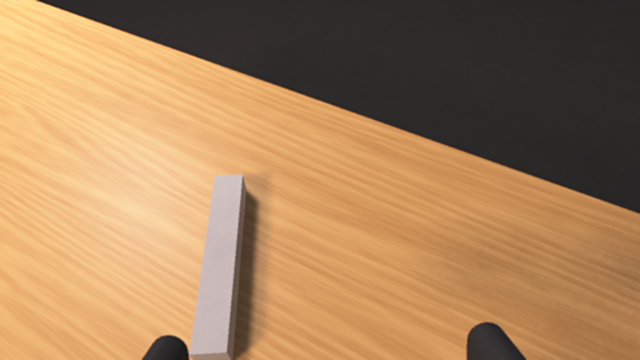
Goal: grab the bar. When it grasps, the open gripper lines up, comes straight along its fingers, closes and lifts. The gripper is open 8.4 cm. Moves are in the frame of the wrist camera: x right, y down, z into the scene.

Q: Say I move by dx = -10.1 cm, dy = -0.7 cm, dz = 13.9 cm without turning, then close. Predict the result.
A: A finger hits the bar on the way in.

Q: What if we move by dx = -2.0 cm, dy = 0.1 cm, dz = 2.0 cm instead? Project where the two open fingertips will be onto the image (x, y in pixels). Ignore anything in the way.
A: (148, 342) and (388, 332)

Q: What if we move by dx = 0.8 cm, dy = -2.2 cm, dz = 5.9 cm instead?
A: (248, 258) and (438, 251)

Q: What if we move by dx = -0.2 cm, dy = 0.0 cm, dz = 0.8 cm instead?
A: (191, 354) and (451, 344)

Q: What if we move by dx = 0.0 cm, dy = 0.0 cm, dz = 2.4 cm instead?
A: (211, 336) and (444, 326)

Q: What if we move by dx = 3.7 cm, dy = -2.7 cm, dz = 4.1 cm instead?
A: (313, 253) and (523, 244)
